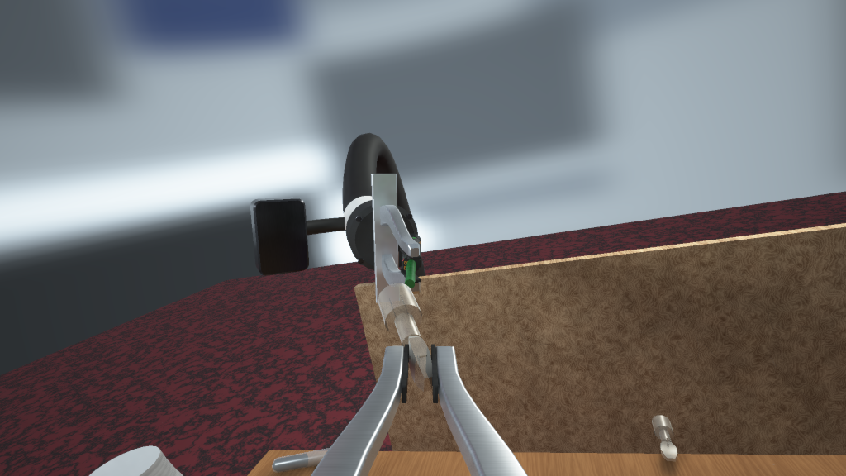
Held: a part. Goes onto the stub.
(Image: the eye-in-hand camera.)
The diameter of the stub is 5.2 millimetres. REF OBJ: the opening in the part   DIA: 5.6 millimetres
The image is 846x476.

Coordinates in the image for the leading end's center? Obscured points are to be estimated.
(395, 297)
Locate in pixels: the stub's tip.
(409, 284)
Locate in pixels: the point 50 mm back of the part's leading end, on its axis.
(427, 381)
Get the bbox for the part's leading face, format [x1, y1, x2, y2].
[377, 282, 412, 312]
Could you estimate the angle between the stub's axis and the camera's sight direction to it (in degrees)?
21°
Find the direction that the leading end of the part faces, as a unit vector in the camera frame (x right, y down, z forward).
[-0.28, -0.45, 0.85]
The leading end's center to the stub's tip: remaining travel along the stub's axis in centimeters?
2.2 cm
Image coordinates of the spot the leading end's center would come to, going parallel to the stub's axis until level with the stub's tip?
(398, 280)
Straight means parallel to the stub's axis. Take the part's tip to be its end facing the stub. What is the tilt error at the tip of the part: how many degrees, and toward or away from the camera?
11° toward the camera
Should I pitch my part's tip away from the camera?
Yes.
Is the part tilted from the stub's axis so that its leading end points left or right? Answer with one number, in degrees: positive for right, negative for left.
-17
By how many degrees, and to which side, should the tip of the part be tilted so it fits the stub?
17° to the right
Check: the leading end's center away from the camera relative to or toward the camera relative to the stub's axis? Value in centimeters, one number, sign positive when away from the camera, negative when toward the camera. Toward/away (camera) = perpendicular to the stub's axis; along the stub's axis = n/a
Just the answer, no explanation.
-0.1
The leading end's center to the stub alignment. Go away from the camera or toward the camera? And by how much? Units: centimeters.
away, 0.1 cm
